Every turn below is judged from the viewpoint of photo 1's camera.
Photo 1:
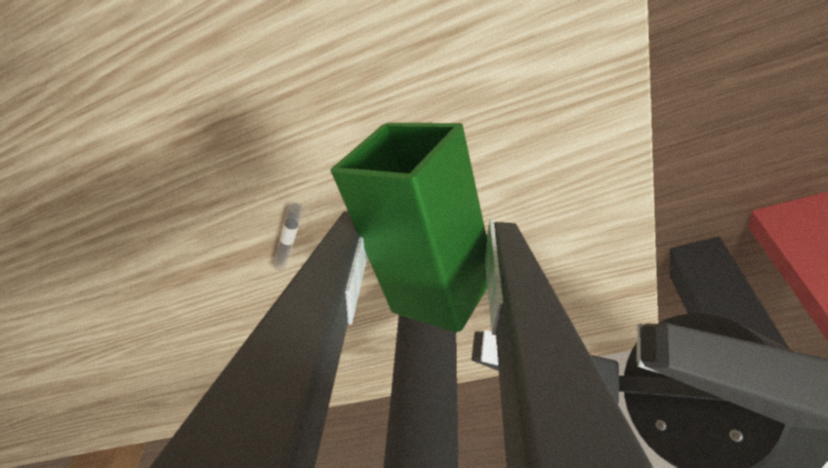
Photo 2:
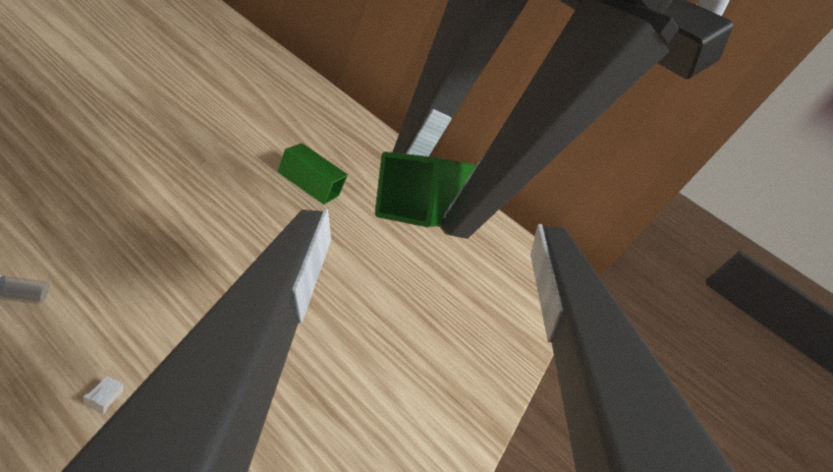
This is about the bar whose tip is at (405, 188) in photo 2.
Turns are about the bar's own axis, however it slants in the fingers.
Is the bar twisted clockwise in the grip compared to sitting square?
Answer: yes
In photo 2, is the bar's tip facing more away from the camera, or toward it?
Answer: toward
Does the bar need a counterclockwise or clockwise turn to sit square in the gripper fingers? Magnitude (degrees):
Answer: counterclockwise, 27.9 degrees
